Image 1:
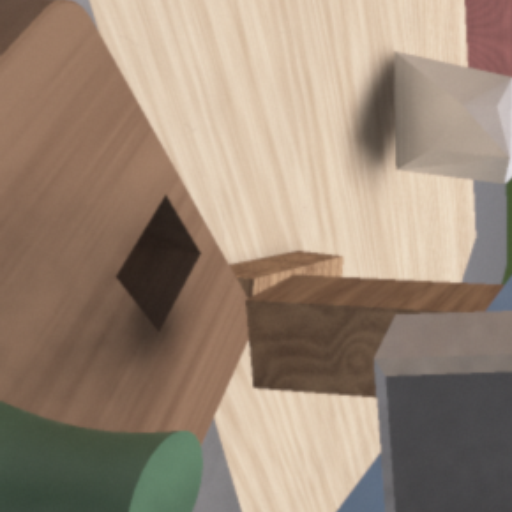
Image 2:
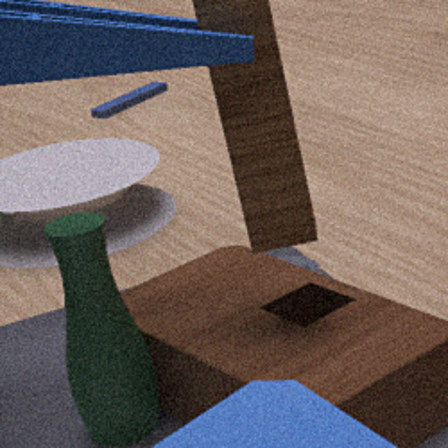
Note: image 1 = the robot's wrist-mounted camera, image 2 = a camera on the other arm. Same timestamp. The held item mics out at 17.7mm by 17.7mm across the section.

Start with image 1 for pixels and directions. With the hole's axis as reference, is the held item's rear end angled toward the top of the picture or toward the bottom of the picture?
Up

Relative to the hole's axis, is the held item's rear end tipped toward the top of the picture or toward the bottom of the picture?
Up

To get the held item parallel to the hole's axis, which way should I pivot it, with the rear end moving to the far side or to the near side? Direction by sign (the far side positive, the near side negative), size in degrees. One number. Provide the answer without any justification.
6

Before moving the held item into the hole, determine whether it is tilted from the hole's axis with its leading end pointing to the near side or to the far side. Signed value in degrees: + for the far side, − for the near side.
6
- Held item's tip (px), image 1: (274, 328)
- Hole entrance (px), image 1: (162, 263)
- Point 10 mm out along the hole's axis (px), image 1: (209, 269)
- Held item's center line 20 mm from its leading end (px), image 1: (368, 334)
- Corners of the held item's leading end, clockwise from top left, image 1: (245, 300), (293, 274), (299, 354), (252, 388)
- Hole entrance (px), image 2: (307, 303)
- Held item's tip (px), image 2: (284, 237)
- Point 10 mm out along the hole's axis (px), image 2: (303, 272)
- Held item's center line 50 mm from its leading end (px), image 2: (243, 51)
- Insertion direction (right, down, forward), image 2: [0.11, 0.86, 0.50]
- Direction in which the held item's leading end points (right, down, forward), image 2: [0.19, 0.89, 0.41]
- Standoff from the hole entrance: 25.4 mm
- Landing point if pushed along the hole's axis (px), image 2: (297, 320)
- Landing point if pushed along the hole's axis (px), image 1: (152, 313)

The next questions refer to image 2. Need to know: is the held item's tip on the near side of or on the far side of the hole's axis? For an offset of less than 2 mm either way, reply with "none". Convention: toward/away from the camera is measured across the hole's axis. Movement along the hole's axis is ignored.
Near side

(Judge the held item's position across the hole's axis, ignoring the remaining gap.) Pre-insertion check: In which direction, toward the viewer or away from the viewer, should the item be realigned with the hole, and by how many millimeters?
Away from the viewer, 9.4 mm
